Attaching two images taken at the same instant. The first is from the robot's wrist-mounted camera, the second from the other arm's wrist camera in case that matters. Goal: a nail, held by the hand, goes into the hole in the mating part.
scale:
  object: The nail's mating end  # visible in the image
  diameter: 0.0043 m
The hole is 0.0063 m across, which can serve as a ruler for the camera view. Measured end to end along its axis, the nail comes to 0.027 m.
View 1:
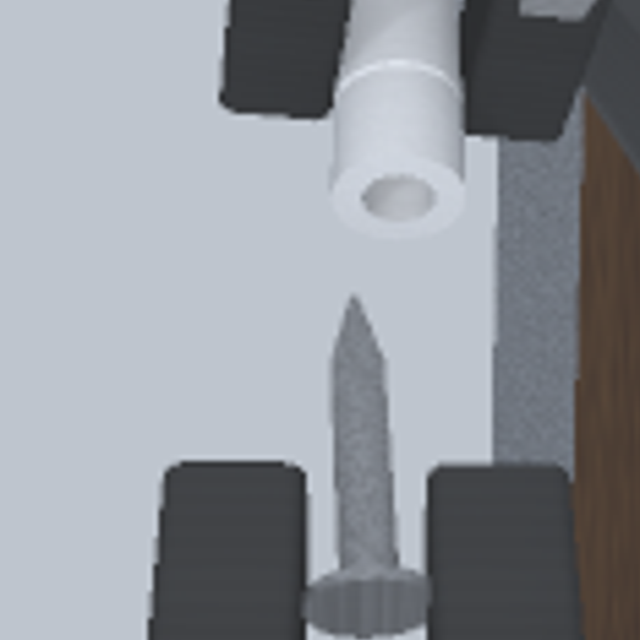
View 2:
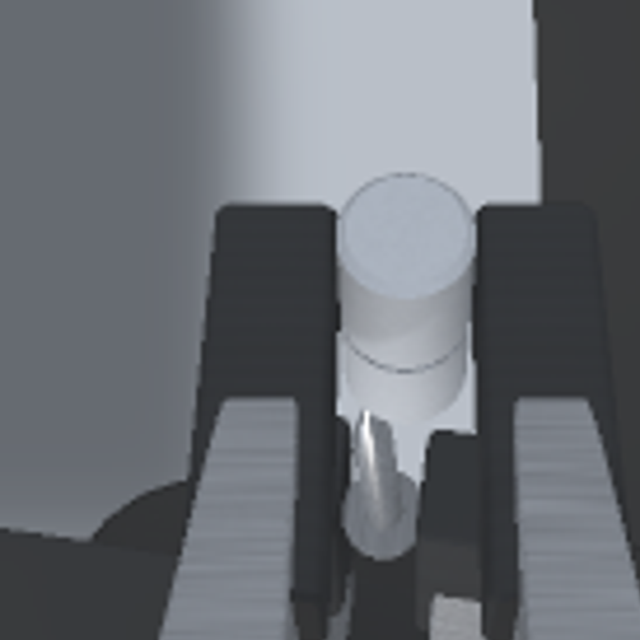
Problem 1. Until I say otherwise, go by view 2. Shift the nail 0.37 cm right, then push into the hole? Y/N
No. Swing the nail's tail end 3° left, pivoting on its tip. Then make that move, and slide it straight in.
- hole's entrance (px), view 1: (398, 198)
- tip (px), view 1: (353, 296)
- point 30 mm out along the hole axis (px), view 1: (402, 511)
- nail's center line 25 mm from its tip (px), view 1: (369, 579)
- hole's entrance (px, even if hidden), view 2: (405, 363)
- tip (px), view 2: (367, 408)
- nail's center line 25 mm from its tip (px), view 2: (383, 506)
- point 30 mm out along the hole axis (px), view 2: (404, 489)
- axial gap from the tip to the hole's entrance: 1.06 cm
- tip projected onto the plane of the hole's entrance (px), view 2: (365, 359)
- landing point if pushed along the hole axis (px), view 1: (354, 197)
